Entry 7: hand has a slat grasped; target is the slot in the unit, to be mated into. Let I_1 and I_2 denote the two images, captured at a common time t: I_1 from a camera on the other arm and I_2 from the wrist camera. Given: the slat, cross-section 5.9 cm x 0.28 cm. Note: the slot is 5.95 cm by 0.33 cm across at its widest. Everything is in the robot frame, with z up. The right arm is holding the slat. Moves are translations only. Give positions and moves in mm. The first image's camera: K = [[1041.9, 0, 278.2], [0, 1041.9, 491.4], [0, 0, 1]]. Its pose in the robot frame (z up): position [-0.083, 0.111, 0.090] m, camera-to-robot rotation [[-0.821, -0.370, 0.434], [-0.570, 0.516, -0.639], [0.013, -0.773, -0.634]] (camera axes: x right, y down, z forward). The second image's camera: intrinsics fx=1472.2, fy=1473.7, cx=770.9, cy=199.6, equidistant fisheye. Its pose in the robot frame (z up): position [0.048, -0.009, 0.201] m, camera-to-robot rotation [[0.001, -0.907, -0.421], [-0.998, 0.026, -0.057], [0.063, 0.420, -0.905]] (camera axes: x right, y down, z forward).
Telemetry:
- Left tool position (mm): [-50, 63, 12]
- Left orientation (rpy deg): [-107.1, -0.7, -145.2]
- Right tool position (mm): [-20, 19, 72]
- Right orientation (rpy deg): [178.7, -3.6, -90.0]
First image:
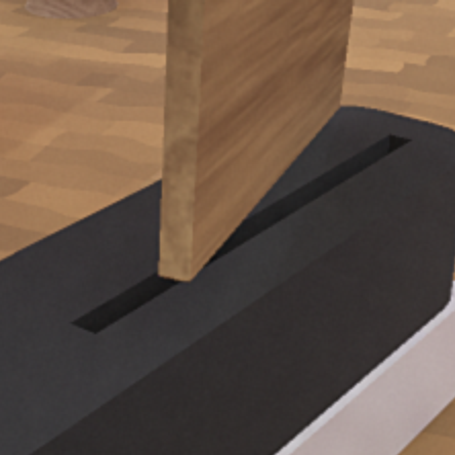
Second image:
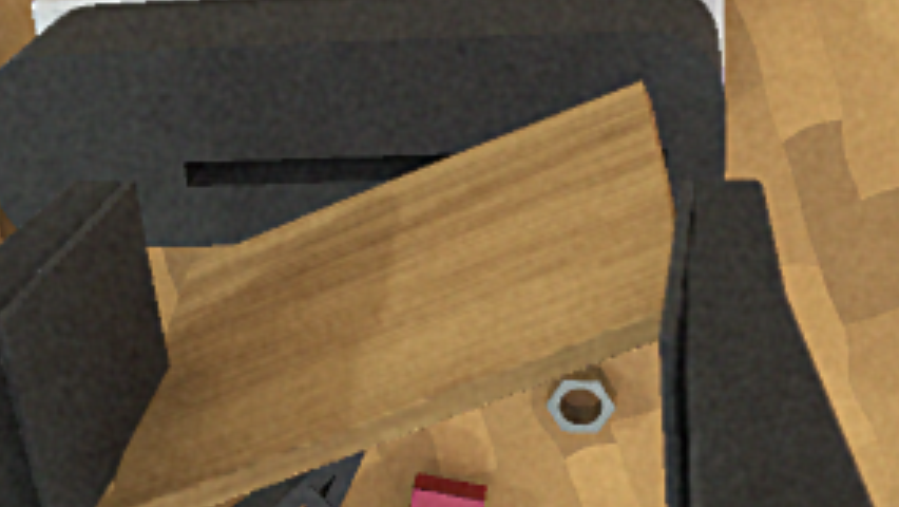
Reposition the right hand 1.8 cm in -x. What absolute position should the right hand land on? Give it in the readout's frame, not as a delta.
[-38, 19, 72]

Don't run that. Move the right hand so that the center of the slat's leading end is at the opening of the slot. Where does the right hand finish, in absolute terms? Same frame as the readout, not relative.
[-20, 19, 67]
